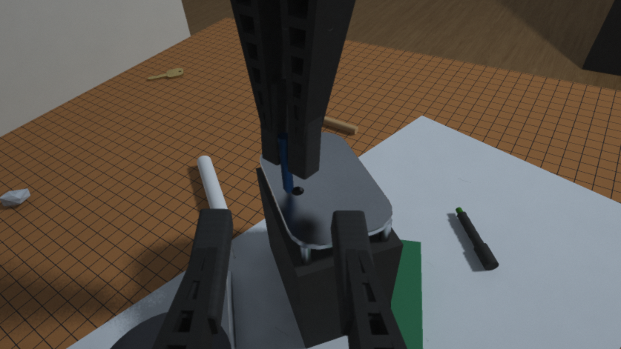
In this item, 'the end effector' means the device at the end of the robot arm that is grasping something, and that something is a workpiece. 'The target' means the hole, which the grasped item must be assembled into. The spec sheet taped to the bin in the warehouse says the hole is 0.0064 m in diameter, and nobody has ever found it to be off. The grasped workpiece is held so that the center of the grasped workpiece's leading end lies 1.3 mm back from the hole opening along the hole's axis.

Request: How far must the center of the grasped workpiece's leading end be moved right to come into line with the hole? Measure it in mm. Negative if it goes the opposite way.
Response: 4

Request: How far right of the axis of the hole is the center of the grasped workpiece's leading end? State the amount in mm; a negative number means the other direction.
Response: -4

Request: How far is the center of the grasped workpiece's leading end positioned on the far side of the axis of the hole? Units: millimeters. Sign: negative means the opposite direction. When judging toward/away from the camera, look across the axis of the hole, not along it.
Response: -1

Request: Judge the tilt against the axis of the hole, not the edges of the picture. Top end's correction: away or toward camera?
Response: away

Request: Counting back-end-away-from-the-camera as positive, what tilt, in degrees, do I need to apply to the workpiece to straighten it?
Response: 3 degrees

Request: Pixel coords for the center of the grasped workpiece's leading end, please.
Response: (288, 191)

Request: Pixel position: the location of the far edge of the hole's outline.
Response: (297, 186)

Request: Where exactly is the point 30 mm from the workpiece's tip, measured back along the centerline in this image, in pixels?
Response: (284, 142)

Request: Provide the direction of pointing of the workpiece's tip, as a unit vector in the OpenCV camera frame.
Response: [0.07, 0.67, 0.74]

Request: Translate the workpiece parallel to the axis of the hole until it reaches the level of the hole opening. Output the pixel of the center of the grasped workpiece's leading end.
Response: (288, 193)

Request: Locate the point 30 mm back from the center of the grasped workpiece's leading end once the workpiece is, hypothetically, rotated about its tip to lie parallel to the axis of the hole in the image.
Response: (283, 140)
